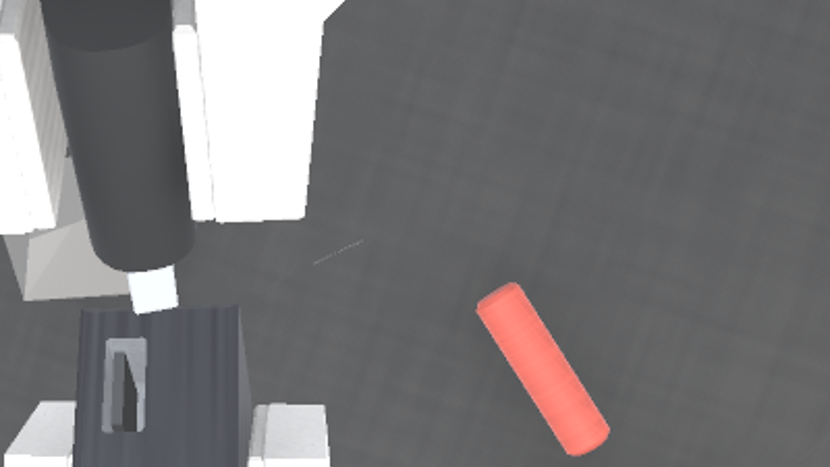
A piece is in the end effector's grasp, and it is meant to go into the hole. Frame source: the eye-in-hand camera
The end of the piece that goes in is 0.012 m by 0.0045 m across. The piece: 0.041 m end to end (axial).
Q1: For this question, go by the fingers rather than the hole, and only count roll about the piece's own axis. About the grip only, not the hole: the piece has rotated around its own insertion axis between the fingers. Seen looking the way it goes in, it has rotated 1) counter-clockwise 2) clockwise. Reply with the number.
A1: 1

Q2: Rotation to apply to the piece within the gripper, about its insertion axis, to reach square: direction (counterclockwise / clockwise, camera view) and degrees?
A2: clockwise, 10°

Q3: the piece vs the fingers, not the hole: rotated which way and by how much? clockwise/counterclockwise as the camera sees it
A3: counterclockwise, 10°

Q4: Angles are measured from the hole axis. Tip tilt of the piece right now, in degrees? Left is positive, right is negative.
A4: +2°

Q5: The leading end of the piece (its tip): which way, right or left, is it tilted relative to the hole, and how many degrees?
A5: Left, 2°

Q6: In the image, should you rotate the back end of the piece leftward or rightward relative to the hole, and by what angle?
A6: Leftward, 2°

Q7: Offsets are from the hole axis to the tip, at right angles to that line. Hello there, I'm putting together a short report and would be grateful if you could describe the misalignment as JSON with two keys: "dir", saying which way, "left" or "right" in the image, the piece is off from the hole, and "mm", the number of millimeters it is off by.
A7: {"dir": "right", "mm": 6.0}

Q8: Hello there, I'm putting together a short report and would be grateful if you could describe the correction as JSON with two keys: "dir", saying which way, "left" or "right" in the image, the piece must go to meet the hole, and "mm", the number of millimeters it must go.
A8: {"dir": "left", "mm": 6.0}

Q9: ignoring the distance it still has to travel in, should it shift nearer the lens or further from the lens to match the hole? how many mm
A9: nearer the lens, 1.2 mm

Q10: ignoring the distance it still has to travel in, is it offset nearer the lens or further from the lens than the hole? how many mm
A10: further from the lens, 1.2 mm

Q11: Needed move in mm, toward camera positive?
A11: 1.2 mm

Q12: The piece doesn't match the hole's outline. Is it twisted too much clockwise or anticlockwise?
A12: anticlockwise
